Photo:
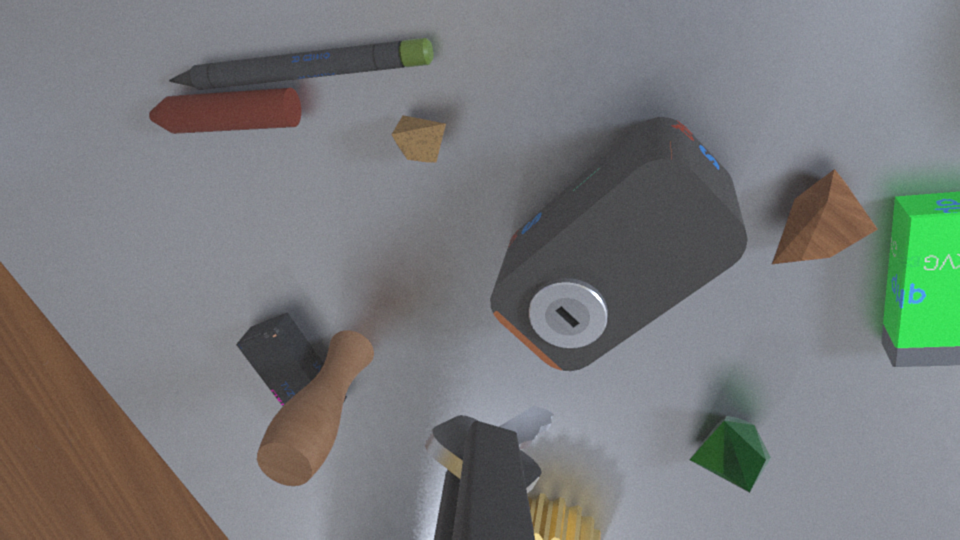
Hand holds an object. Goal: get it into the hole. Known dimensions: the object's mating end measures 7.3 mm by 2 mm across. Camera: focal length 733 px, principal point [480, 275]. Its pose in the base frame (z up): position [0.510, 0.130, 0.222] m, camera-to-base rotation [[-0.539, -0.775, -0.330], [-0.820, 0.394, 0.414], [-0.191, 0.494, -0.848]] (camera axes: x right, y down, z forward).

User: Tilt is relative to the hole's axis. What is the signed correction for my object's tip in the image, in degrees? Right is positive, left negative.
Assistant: -14°

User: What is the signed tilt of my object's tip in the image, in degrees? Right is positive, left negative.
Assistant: 14°

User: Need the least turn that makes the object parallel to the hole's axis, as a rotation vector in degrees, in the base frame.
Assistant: [-5, -30, 0]

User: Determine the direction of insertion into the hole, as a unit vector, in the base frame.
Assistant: [0.00, 0.00, -1.00]

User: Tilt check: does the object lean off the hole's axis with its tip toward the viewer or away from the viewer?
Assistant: away

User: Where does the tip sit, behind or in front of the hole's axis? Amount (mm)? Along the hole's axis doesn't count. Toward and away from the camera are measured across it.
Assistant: 0.6 mm in front

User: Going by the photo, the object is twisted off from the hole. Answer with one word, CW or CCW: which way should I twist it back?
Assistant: CW

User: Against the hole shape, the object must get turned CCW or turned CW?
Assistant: CW
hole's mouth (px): [567, 316]
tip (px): [548, 415]
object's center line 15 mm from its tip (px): [529, 427]
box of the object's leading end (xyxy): [542, 409, 554, 421]
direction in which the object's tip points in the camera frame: [0.37, -0.01, 0.93]
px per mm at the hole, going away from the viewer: 2.8
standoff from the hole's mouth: 45.4 mm
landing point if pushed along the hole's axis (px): [565, 314]
